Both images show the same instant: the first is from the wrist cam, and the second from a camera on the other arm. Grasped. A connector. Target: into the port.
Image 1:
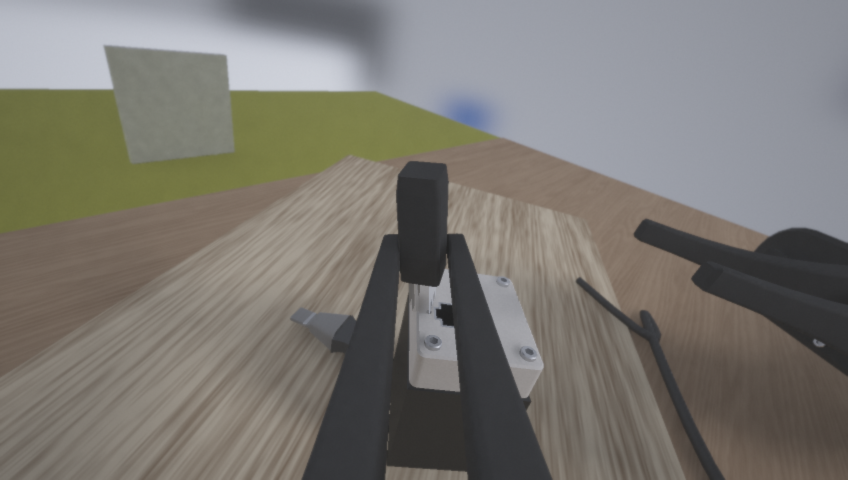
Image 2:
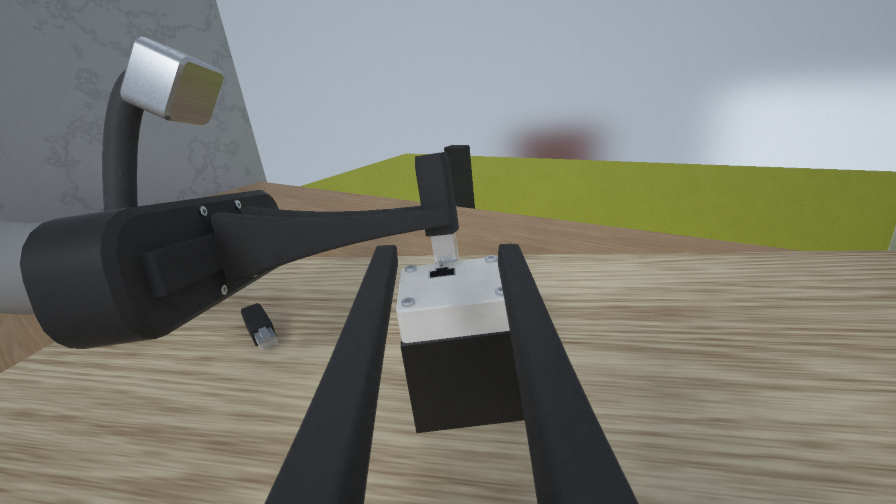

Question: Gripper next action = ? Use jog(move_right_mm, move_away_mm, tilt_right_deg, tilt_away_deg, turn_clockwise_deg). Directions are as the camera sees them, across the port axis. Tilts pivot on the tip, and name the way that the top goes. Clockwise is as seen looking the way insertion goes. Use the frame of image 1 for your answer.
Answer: jog(11.0, -0.6, 11, 4, -16)
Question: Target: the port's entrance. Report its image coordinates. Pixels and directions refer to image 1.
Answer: x=450, y=315
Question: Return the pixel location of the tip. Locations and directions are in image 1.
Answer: x=424, y=303
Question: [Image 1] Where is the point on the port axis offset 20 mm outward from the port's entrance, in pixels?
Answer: x=463, y=274
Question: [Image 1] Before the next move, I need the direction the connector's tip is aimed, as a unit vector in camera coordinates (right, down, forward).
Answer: [0.01, 0.84, 0.54]
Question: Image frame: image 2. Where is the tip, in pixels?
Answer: x=447, y=261
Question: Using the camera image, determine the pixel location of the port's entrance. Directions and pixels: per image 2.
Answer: x=442, y=273
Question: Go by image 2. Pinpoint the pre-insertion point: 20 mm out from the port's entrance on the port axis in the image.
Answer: x=437, y=236
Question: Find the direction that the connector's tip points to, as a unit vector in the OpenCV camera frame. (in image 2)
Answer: [0.14, 0.97, 0.20]
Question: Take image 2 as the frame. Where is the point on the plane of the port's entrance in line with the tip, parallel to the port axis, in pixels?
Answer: x=447, y=263
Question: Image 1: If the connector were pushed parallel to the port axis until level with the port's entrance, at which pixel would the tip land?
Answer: x=423, y=306
